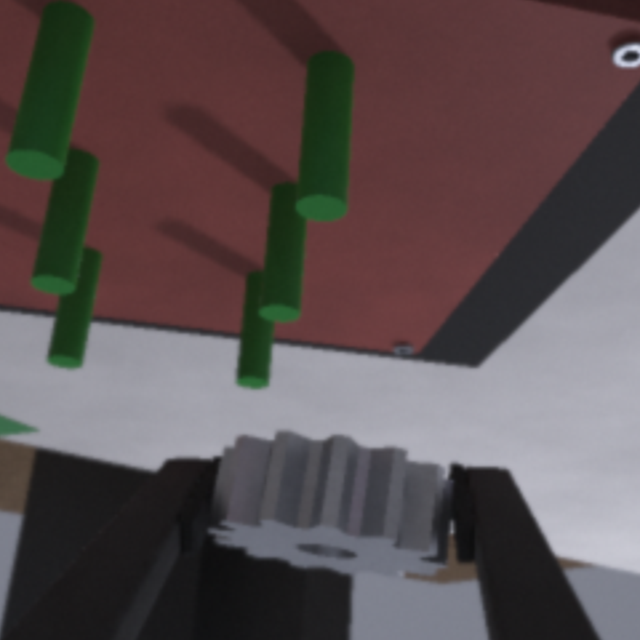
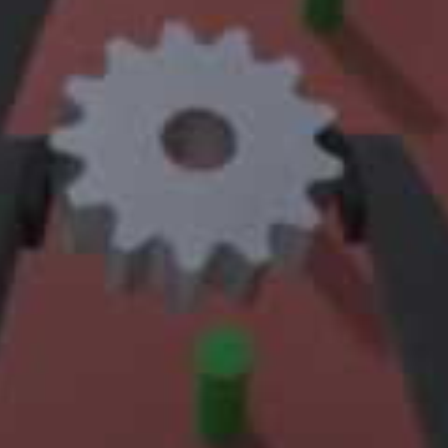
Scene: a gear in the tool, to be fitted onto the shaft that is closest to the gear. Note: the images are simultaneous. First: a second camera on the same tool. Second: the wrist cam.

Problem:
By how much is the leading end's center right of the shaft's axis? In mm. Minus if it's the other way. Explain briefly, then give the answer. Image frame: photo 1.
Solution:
Leading end at (338, 469), shaft at (321, 208)
Gap along the axis ≈ 37.6 mm
Pushed straight on, it lands at (351, 218)
Its miss has a component of 30.2 px right
Scale that way ≈ 6.8 px/mm
Offset = 30.2 / 6.8 = 4.4 mm
=> 4.4
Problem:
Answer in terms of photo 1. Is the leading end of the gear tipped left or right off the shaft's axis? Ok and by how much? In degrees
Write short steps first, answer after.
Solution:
Leading end at (338, 469)
10 mm back along its center line: (326, 547)
If it were straight, that would be at (334, 548)
The difference has a component of 8.3 px left
At about 7.98 px/mm, that's 8.3 / 7.98 = 1.0 mm
Its rear end leans asin(1.0 / 10) = 6° that way, so its leading end points right
=> 6° right
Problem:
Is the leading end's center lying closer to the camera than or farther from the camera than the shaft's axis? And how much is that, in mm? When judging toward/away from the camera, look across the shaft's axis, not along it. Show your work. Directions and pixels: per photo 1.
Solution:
Photo 1: leading end at (338, 469), shaft at (321, 208)
Photo 2: leading end at (189, 190), shaft at (223, 351)
Let g be the gap along the axis, d the offset away from photo 1's camera, and s the offset to the right in photo 1
s ≈ 4.4 mm
In photo 1 it looks 33.6 mm out along the axis: 0.87 g + 0.5 d - 0.01 s = 33.6
In photo 2 it looks 17.5 mm out along the axis: 0.41 g + 0.91 d + 0.02 s = 17.5
Solving: g = 37.3 mm, d = 2.3 mm
=> 2.3 mm farther
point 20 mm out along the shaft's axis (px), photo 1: (313, 335)
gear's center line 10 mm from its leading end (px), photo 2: (198, 142)
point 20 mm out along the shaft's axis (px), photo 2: (226, 283)
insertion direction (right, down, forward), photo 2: [-0.01, 0.52, 0.85]
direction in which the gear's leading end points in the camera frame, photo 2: [-0.12, 0.50, 0.86]
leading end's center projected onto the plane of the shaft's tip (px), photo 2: (191, 334)
